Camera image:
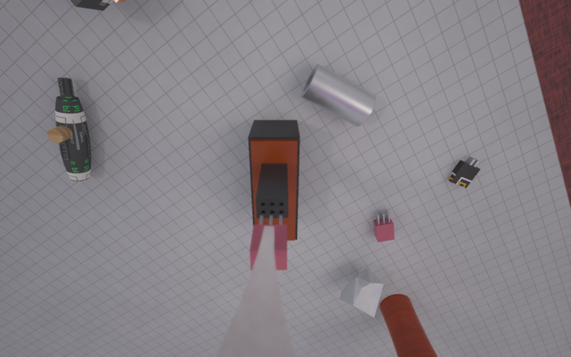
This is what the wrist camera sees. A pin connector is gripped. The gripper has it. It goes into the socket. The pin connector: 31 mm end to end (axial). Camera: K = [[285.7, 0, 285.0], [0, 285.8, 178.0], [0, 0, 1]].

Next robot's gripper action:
Shift the pin connector 2.3 mm nearer to the camera. Then push it straight in.
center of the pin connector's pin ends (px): (271, 220)
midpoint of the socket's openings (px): (272, 208)
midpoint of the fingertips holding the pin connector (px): (269, 249)
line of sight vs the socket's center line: 32°
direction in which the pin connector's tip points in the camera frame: [-0.01, -0.44, 0.90]
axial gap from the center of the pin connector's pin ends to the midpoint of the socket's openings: 8.4 mm
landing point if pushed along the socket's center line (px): (271, 212)
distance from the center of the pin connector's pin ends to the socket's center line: 2.3 mm
